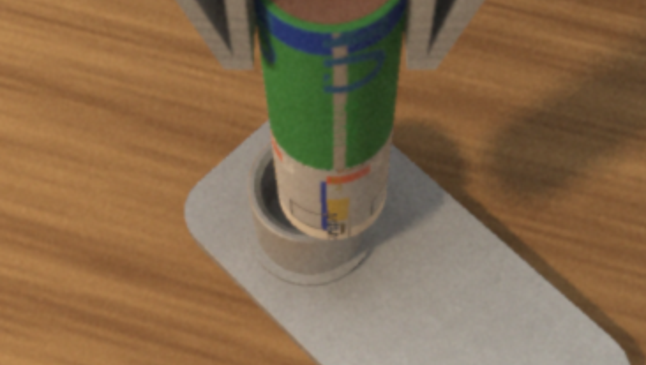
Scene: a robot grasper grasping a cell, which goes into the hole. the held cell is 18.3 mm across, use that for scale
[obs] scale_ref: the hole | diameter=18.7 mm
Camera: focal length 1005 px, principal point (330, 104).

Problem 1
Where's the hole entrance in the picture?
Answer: (308, 183)

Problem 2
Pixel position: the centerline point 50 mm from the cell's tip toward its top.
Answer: (330, 33)

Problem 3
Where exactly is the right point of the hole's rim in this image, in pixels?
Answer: (356, 182)

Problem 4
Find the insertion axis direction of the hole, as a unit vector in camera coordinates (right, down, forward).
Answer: [0.00, 0.44, 0.90]

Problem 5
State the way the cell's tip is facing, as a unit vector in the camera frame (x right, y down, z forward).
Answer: [0.01, 0.47, 0.88]

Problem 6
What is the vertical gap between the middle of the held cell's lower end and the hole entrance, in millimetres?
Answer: 22 mm

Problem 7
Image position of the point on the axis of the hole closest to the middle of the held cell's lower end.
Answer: (305, 136)

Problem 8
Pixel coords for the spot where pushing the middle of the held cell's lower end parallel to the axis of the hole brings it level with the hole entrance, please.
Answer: (332, 232)

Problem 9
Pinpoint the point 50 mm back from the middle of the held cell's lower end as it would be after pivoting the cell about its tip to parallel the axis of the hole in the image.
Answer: (333, 45)

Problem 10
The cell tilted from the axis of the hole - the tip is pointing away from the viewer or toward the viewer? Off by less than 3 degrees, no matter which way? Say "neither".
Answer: neither

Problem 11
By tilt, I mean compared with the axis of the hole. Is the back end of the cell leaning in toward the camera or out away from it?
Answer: away

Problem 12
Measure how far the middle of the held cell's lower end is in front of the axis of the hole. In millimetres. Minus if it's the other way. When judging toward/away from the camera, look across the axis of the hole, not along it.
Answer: 10

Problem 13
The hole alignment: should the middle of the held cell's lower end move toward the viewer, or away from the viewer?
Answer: Away
